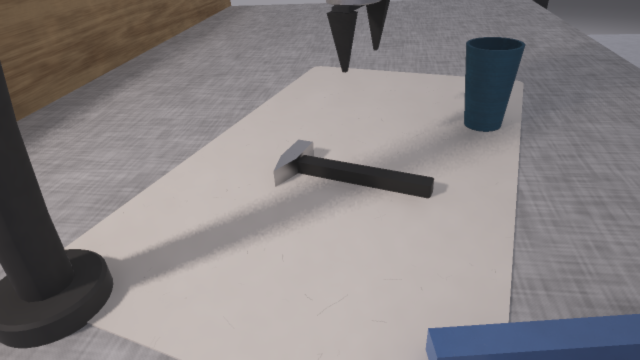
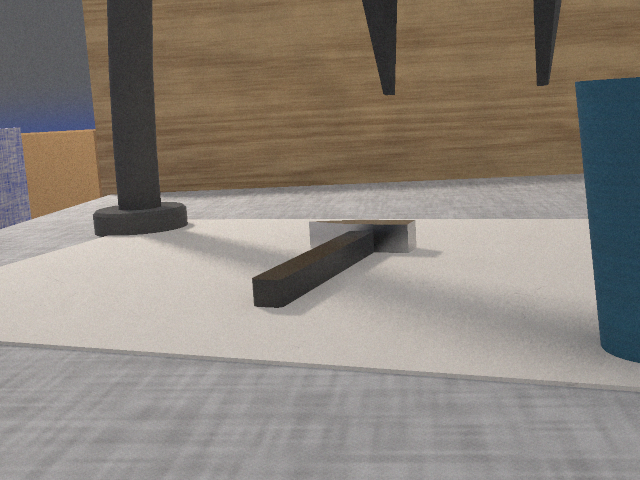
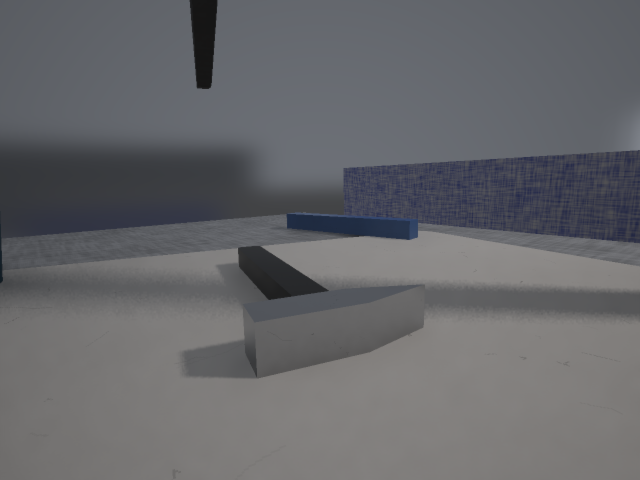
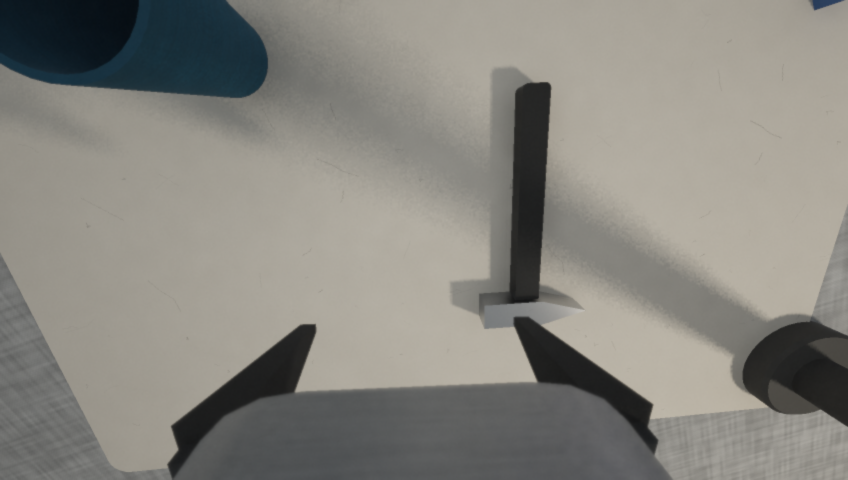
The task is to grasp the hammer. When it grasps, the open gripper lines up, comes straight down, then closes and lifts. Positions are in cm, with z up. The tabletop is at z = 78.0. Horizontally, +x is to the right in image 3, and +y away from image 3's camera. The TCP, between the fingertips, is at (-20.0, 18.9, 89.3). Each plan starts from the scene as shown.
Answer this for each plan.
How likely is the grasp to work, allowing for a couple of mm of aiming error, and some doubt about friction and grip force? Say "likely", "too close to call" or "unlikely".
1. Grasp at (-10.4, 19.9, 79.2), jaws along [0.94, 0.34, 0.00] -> likely
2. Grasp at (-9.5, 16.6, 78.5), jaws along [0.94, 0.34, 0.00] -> unlikely
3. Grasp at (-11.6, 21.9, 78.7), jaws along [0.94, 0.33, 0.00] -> likely
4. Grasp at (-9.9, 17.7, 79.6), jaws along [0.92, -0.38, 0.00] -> too close to call
